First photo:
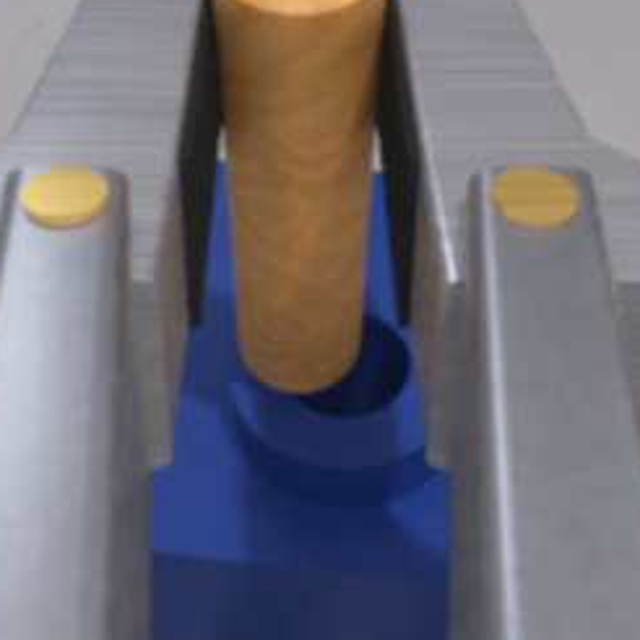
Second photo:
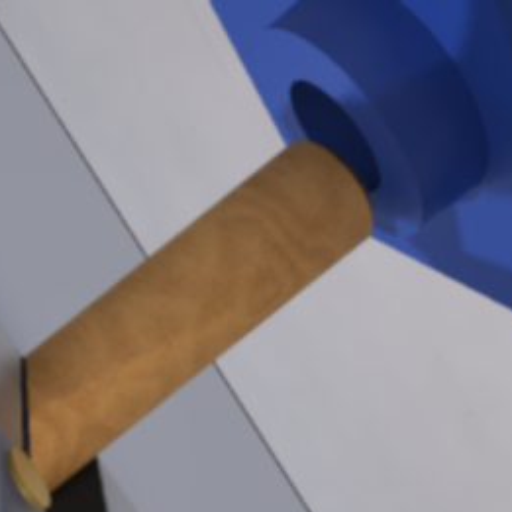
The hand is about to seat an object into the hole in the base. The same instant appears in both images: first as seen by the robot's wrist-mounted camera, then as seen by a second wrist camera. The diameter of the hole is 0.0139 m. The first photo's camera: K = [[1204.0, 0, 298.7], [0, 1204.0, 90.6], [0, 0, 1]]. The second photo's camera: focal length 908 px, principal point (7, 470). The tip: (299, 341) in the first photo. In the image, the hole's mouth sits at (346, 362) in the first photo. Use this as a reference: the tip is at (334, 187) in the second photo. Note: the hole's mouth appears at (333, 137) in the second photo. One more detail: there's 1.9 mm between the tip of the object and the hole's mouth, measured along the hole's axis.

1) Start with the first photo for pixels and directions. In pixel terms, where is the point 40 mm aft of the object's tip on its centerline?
(299, 95)
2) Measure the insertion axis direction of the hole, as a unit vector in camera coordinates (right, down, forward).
[0.06, 0.76, 0.65]
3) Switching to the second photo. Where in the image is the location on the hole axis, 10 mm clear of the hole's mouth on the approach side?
(253, 202)
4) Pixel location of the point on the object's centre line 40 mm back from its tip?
(38, 423)
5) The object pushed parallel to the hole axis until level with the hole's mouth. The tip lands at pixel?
(349, 174)
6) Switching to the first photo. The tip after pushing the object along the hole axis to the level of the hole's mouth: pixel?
(300, 352)
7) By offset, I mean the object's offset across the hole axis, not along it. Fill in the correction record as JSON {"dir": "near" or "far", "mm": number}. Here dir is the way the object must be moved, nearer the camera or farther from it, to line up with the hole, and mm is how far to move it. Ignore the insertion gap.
{"dir": "near", "mm": 1.8}
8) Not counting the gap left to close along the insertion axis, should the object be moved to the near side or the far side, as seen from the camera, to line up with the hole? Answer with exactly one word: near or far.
near
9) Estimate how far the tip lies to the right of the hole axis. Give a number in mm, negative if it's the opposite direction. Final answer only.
-4.9
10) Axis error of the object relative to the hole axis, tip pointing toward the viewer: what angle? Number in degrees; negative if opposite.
-8
